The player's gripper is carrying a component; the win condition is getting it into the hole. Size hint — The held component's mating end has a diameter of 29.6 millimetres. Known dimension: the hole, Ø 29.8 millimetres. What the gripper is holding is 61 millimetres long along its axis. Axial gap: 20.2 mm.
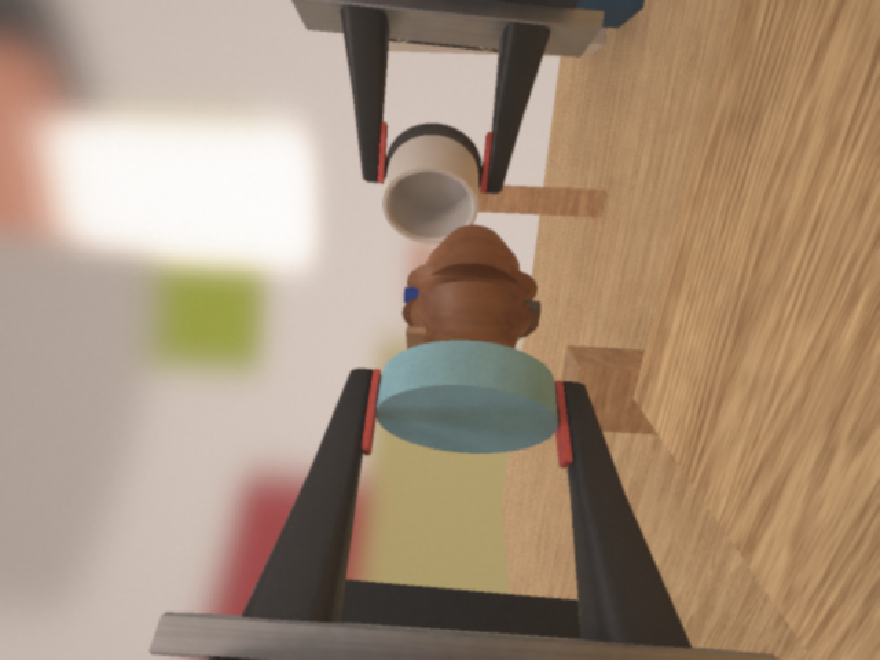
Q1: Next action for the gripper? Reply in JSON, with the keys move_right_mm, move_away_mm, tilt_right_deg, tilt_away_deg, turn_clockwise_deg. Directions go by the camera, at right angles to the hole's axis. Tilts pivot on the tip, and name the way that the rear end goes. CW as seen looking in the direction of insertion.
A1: {"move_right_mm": -15.5, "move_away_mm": 2.5, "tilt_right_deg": 2, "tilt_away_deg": -1, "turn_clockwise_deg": 0}
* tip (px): (473, 246)
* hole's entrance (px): (430, 209)
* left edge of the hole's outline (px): (389, 207)
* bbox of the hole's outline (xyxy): [389, 173, 471, 239]
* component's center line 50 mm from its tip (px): (466, 384)
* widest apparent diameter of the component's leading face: 58 px
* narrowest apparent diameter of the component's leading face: 41 px
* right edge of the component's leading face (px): (502, 248)
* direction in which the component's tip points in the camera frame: [0.08, -0.84, 0.54]
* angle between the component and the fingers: 2°
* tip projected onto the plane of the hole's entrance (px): (473, 205)
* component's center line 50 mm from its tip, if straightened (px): (472, 383)
